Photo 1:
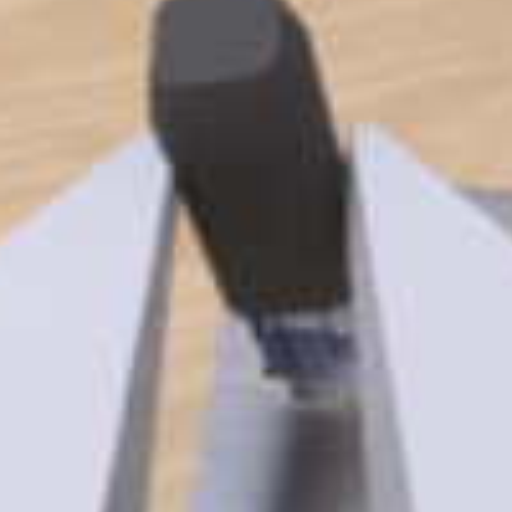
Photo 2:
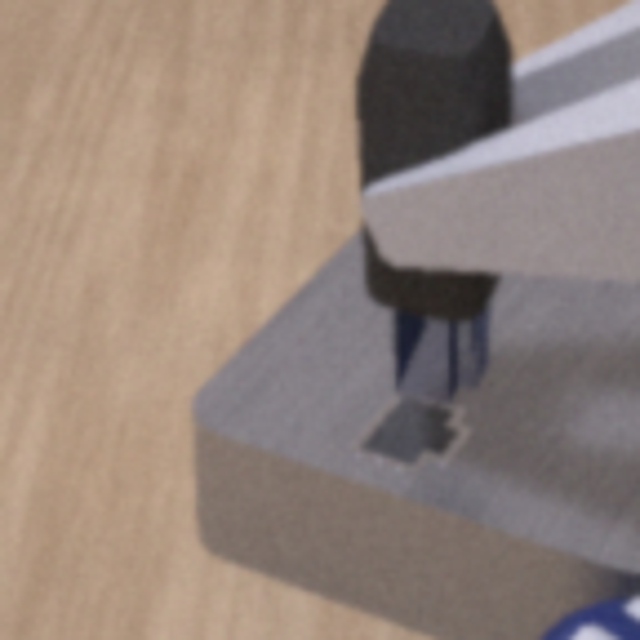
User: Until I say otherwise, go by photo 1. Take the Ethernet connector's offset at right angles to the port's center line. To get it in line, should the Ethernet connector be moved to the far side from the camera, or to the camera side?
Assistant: To the far side from the camera, 3.5 mm.

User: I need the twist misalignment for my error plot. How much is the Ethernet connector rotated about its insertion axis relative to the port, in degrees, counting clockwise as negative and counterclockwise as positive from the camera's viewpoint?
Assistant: 7°

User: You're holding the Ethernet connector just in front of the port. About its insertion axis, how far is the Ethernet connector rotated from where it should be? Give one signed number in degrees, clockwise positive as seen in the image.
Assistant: -7°

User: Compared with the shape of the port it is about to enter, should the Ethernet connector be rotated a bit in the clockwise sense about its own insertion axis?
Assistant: Yes

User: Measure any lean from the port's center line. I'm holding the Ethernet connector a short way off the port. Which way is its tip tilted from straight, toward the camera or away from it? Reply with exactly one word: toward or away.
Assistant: away

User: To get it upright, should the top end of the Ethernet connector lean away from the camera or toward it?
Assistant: away

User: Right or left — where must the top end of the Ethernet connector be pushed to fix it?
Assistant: It must be pushed to the right.

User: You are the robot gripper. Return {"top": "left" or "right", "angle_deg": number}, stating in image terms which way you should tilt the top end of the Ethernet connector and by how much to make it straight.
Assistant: {"top": "right", "angle_deg": 12}

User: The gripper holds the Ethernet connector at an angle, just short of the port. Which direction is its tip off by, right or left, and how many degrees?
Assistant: Right, 12 degrees
